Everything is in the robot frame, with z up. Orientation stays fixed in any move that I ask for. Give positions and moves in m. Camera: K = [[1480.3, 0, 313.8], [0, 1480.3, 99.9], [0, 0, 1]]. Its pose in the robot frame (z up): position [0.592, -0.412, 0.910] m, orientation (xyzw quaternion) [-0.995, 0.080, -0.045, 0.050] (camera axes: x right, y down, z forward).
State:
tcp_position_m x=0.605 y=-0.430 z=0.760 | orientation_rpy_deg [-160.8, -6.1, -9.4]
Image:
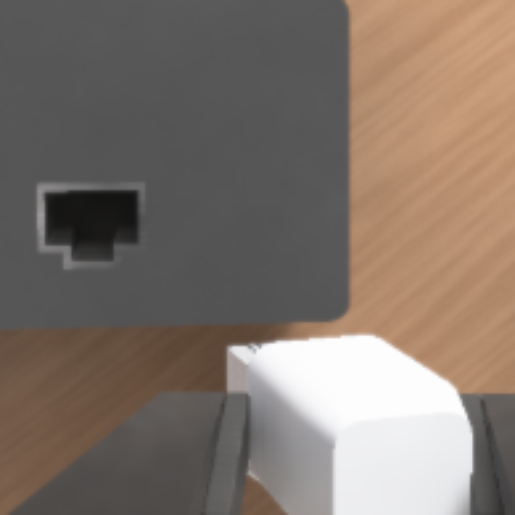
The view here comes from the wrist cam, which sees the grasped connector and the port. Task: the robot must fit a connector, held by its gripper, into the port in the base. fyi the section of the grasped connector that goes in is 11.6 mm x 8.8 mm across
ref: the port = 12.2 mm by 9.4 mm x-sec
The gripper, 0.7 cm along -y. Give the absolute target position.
x=0.605 y=-0.437 z=0.760
